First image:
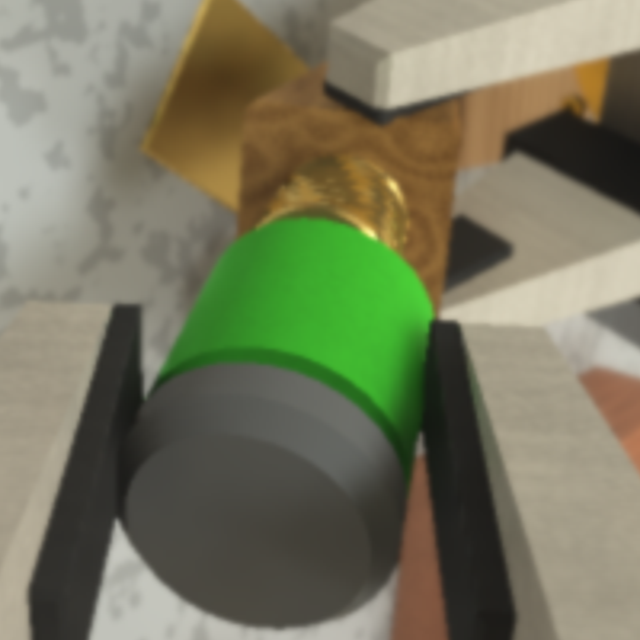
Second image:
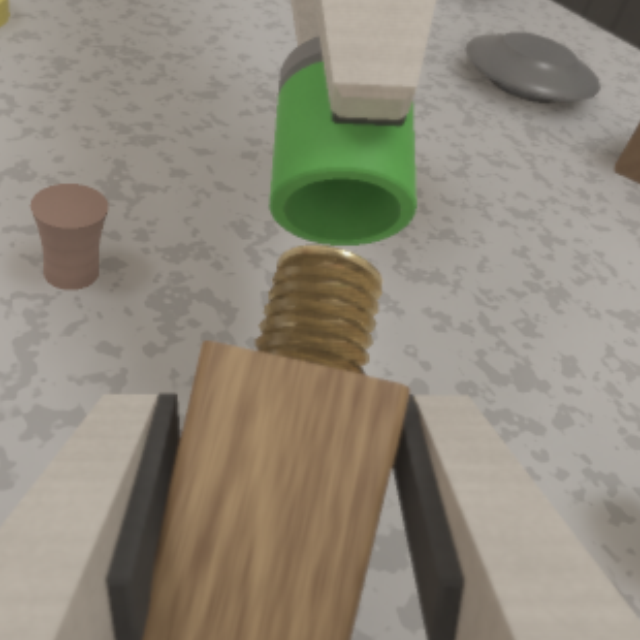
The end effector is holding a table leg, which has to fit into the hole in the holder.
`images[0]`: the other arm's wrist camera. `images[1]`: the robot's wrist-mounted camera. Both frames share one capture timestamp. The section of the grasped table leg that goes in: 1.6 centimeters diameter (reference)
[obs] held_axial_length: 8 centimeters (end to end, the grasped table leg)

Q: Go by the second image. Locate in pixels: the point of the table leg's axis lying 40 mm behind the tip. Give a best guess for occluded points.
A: [263, 563]
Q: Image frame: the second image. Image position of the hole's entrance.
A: [342, 211]
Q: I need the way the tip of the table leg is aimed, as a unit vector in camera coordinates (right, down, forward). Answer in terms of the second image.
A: [0.23, -0.87, 0.44]
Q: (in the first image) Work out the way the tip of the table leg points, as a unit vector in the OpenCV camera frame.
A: [-0.20, 0.23, -0.95]
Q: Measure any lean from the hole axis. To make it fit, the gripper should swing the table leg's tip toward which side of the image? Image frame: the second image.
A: Left
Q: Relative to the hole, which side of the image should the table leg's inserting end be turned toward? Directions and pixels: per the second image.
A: Left
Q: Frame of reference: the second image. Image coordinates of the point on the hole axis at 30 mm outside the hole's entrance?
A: [336, 412]
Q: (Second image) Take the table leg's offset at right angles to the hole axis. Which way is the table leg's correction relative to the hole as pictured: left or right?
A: Right
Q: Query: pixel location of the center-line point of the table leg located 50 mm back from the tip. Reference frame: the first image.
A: [375, 144]
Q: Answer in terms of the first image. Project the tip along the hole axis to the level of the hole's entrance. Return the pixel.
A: [295, 326]
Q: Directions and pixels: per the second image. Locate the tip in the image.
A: [330, 270]
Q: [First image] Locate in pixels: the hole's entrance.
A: [318, 318]
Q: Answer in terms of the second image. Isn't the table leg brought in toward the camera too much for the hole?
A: No
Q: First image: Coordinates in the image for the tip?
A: [313, 276]
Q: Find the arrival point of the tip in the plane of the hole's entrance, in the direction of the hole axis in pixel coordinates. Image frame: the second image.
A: [332, 218]
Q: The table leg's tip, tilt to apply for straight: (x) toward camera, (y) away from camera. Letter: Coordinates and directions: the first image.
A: y
